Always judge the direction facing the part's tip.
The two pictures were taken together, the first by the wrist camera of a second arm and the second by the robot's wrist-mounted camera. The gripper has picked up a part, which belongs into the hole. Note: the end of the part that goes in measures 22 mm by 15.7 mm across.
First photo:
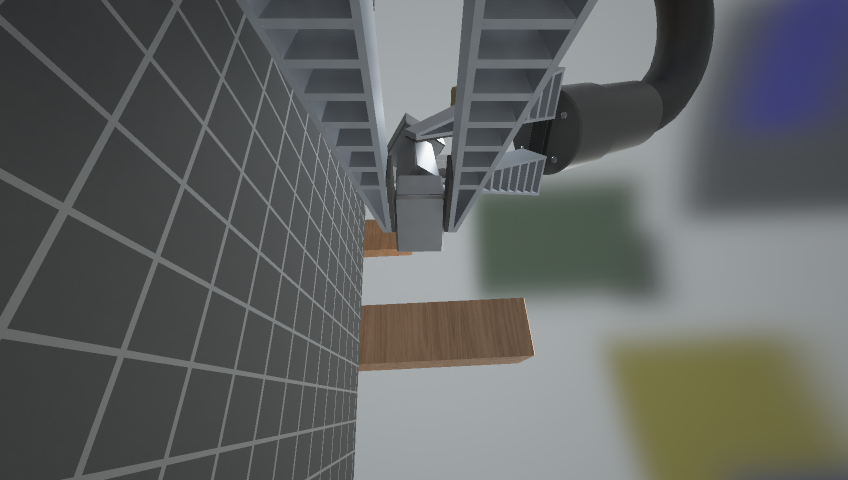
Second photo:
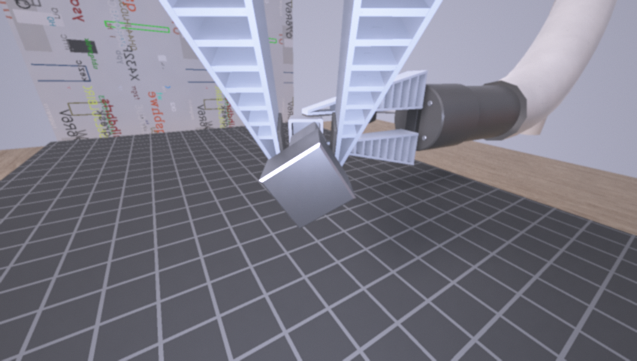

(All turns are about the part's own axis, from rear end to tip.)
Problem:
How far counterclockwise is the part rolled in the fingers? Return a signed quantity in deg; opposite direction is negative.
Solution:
-32
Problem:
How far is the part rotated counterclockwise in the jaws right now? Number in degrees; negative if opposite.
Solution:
-32
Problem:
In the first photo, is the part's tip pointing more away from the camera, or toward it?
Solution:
toward
